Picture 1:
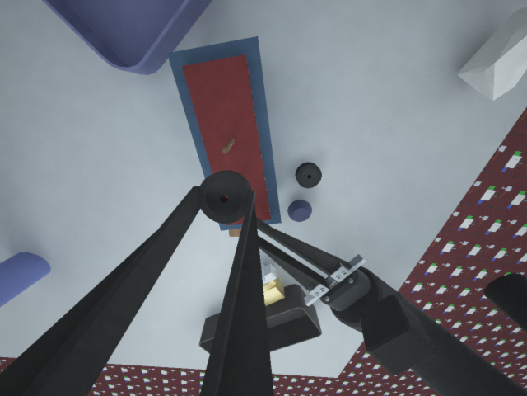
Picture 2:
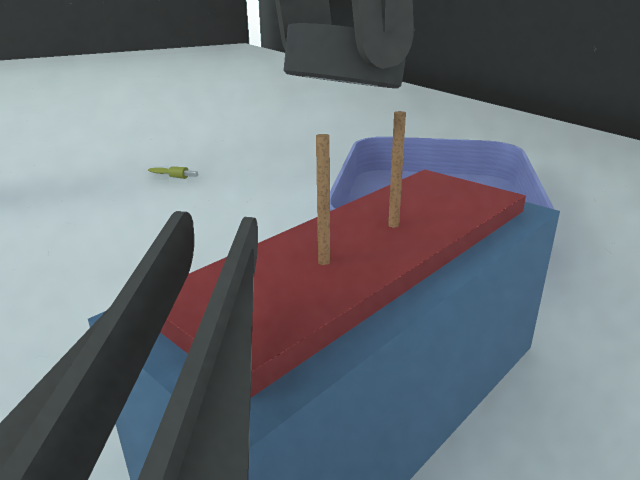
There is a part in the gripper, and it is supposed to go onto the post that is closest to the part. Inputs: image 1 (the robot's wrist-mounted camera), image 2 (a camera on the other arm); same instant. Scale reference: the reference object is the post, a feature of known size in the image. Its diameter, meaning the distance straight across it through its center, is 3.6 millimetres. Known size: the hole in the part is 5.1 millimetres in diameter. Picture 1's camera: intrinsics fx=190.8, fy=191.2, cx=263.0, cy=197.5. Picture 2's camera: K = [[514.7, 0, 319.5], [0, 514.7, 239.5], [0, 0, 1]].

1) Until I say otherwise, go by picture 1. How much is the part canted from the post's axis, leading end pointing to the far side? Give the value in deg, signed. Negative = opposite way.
11
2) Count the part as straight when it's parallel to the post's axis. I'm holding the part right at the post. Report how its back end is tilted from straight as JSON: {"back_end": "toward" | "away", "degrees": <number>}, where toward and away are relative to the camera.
{"back_end": "toward", "degrees": 11}
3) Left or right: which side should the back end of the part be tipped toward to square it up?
Right
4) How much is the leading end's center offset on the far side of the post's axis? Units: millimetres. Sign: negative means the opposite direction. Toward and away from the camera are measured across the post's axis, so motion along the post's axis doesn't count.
-7.6
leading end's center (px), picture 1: (228, 194)
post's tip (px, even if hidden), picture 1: (236, 198)
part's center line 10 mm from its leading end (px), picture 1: (224, 198)
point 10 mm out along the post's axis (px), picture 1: (234, 204)
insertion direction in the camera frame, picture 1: [-0.01, -0.45, 0.89]
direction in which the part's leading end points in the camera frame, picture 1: [0.04, -0.24, 0.97]
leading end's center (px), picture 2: (342, 81)
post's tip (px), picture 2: (322, 135)
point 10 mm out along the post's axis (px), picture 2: (322, 97)
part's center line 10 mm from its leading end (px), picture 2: (347, 41)
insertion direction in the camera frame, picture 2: [0.01, 0.89, 0.45]
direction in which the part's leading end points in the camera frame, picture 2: [-0.12, 0.95, 0.28]
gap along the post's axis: 12.5 mm
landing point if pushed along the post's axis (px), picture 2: (341, 127)
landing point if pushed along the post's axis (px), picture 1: (231, 186)
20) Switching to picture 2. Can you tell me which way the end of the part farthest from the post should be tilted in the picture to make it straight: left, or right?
Left
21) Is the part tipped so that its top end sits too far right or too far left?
right
